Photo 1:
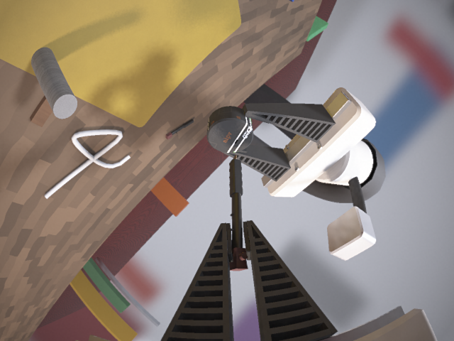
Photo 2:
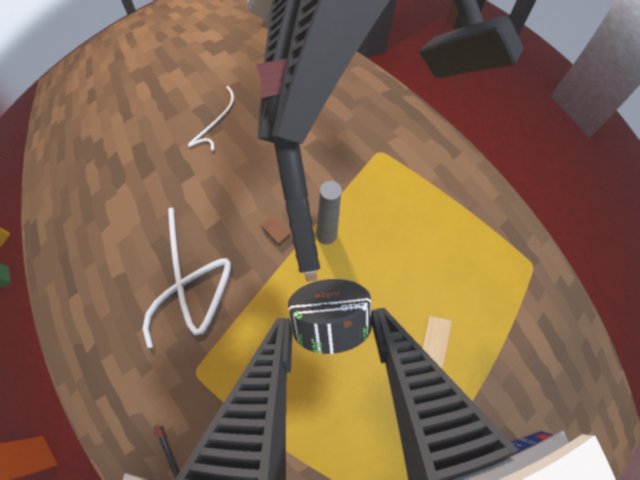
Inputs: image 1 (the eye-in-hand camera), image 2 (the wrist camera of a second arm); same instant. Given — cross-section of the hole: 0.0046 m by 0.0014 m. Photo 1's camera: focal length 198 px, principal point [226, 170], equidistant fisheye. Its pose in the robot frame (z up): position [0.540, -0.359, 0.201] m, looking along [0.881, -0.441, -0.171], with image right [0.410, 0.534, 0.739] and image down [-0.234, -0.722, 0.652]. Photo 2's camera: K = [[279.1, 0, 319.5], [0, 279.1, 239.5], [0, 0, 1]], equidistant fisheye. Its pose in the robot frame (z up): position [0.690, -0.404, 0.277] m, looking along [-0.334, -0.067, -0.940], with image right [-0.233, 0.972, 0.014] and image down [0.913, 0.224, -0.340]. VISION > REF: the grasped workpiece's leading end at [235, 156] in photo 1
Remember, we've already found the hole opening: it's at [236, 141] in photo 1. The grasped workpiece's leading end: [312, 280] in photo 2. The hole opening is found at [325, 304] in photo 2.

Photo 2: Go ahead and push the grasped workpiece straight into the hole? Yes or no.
No. Tilt the grasped workpiece's back end 3.4 deg right, pivoting on its tip. Shift the grasped workpiece 4 mm right. Then guide it straight in.
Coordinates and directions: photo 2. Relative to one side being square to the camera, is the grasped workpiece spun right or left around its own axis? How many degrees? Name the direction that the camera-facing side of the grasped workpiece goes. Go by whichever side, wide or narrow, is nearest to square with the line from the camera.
Unclear from this view: probably between 22.0 deg left and 17.0 deg right. I'd look again from closer, or from another side.
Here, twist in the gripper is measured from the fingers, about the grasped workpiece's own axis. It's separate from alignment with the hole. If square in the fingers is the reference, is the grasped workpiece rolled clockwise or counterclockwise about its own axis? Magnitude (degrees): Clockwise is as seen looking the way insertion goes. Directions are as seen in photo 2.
Hard to tell from this view: somewhere between 45.0 deg clockwise and 6.0 deg clockwise. I'd look again from closer, or from another side.
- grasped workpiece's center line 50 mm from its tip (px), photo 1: [236, 222]
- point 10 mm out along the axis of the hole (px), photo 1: [236, 151]
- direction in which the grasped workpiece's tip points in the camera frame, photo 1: [0.00, -0.82, 0.57]
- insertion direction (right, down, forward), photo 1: [-0.01, -0.78, 0.62]
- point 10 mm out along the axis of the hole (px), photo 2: [322, 282]
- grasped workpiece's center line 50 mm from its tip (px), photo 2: [286, 144]
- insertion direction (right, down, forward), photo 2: [0.10, 0.94, 0.33]
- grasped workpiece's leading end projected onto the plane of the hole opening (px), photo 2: [315, 306]
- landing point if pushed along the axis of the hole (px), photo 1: [234, 145]
